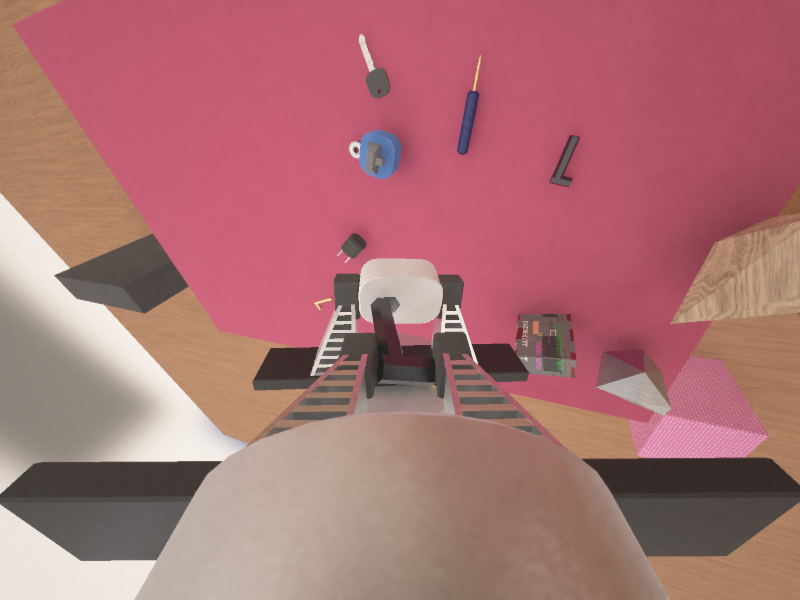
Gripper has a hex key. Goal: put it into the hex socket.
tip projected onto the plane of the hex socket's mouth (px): (380,302)
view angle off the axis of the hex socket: 35°
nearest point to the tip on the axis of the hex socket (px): (389,307)
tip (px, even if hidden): (380,305)
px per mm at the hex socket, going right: 2.6
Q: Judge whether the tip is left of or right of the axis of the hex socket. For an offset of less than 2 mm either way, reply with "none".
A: left
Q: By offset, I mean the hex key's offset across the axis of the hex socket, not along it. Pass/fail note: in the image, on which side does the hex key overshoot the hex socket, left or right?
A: Left
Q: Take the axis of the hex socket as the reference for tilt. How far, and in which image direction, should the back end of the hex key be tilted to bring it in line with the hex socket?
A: 6° to the left
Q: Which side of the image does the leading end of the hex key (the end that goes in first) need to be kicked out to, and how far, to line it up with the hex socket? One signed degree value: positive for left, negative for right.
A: -6°
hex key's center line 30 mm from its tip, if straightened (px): (381,363)
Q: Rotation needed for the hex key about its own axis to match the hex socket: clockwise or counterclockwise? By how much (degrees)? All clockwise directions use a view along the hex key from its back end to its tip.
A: counterclockwise, 13°
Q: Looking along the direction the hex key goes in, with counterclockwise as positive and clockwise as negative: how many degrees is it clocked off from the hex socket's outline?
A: -13°
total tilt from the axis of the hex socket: 6°
